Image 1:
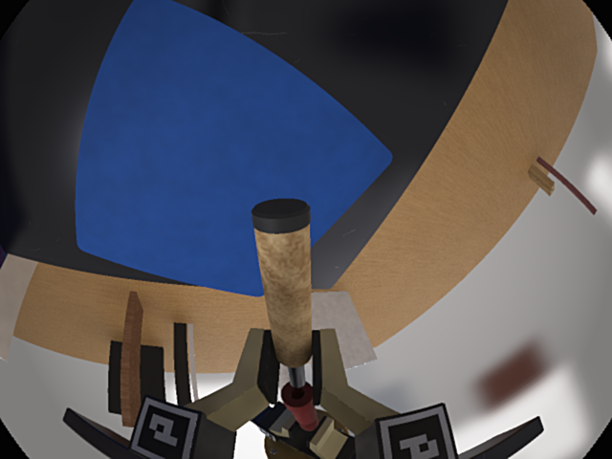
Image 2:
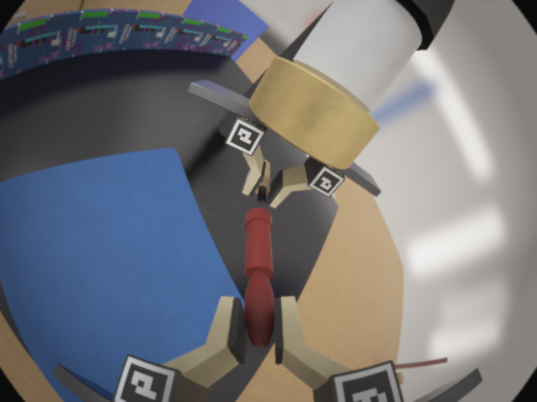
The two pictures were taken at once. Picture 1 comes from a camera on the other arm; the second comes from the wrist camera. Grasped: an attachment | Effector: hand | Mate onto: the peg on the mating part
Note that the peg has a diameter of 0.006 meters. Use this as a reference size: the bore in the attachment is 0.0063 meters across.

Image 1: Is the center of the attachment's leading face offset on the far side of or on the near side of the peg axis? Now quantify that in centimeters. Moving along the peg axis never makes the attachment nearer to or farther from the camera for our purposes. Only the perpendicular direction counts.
0.08 cm to the far side

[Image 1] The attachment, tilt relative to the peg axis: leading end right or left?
Left

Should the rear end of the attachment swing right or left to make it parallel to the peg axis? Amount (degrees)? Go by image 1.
5° left

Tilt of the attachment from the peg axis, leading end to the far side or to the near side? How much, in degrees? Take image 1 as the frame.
2° to the near side

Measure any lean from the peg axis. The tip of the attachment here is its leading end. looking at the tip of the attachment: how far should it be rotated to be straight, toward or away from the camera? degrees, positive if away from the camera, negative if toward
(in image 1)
+2°

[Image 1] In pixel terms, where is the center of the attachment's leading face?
[296, 393]

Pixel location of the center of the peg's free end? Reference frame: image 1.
[297, 381]

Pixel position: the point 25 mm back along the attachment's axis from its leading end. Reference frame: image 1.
[303, 409]

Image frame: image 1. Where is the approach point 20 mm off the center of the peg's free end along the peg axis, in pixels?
[300, 400]

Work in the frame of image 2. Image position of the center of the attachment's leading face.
[258, 217]

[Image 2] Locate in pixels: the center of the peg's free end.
[261, 204]

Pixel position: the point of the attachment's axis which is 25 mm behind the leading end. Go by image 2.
[258, 252]

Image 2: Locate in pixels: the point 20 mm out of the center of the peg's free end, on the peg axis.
[260, 225]

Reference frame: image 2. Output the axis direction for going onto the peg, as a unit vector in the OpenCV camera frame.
[0.00, -0.52, 0.85]

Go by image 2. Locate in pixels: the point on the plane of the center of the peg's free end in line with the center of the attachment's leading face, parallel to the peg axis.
[259, 204]

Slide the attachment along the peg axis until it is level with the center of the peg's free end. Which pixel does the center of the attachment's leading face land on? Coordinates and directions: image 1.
[295, 379]
